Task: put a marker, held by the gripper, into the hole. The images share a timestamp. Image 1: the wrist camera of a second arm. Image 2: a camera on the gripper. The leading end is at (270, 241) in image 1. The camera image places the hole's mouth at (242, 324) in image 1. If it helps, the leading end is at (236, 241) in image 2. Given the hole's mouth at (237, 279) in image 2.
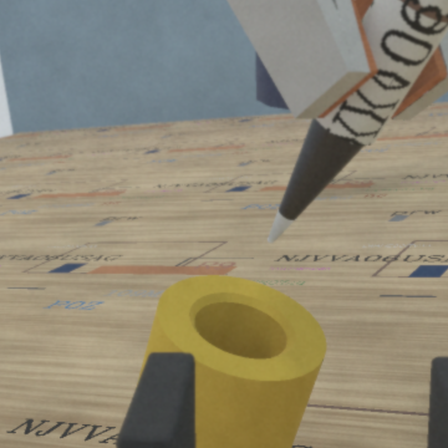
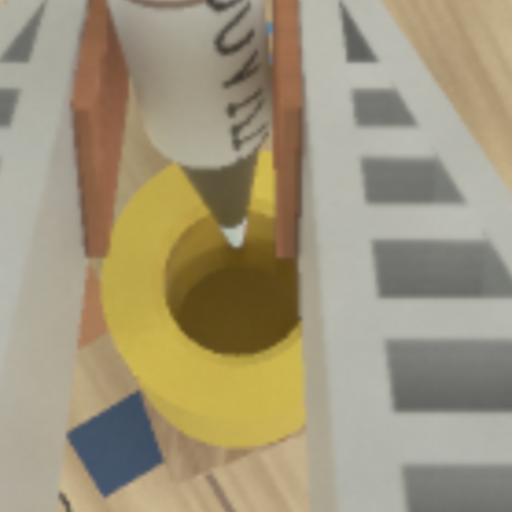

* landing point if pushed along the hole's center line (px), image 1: (244, 325)

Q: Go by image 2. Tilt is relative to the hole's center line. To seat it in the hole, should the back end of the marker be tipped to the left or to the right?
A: right

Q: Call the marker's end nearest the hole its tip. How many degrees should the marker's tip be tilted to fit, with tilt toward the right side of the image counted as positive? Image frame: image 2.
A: -4.9°

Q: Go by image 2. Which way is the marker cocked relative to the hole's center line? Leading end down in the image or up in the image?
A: down
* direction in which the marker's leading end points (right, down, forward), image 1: [-0.43, 0.72, 0.54]
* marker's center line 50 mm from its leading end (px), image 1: (393, 42)

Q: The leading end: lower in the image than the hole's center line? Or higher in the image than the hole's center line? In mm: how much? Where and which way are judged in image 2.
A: higher, 0.5 mm
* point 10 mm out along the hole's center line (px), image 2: (237, 264)
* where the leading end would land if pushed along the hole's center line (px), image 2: (237, 275)
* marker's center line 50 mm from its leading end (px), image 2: (188, 6)

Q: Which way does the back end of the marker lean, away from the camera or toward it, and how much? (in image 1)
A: Toward the camera, 6.6 degrees.

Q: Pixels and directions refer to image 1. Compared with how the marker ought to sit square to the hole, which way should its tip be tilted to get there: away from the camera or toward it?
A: Toward it
